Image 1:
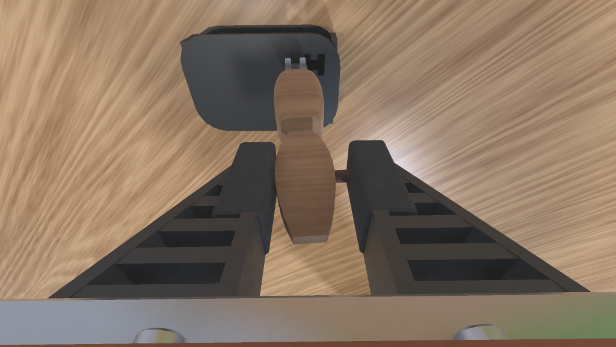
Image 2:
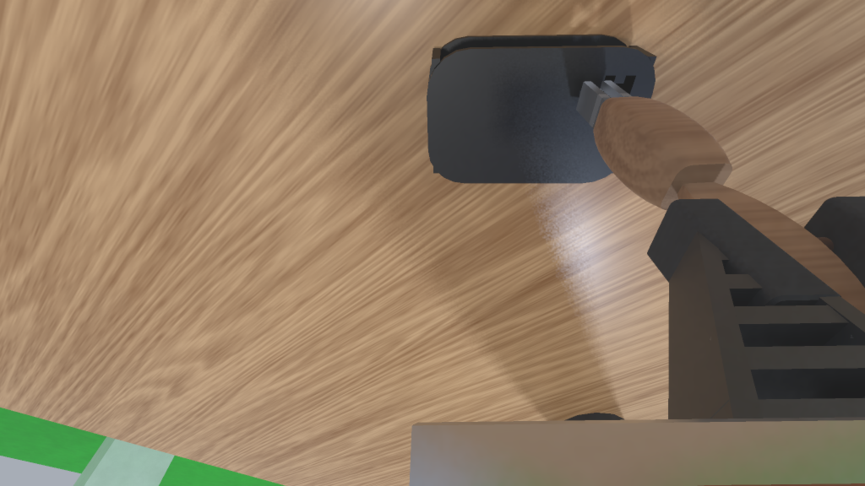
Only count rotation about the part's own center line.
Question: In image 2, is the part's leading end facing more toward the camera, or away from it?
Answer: Away

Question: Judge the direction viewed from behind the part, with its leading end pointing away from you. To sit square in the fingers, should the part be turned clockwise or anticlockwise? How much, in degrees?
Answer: 0.0°

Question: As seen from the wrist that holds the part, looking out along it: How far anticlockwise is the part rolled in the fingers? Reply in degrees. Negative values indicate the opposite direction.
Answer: 0.0
